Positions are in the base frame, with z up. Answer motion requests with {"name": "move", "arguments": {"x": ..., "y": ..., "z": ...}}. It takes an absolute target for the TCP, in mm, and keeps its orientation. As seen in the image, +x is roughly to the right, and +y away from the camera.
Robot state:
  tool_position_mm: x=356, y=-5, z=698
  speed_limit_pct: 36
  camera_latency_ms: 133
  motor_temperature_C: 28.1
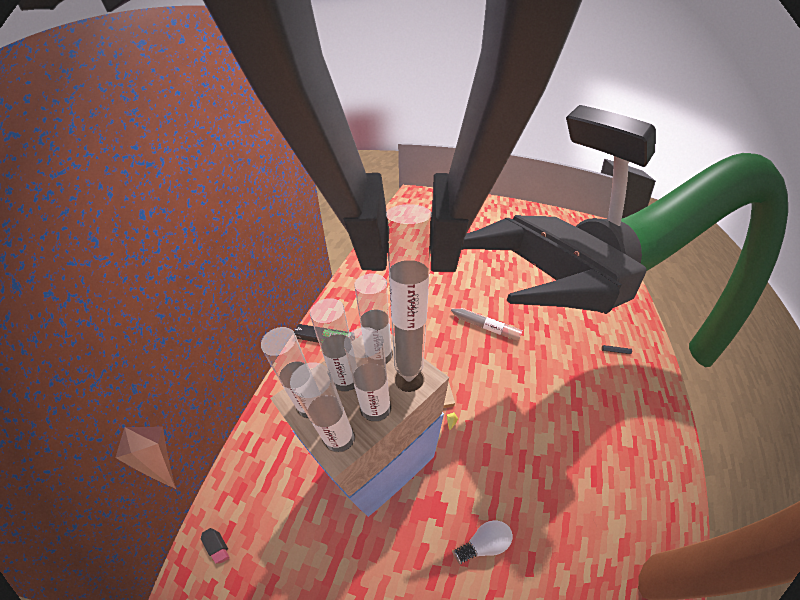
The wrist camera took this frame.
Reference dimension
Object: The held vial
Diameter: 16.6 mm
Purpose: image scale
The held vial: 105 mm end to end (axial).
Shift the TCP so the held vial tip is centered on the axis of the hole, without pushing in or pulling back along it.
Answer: {"name": "move", "arguments": {"x": 356, "y": -5, "z": 698}}
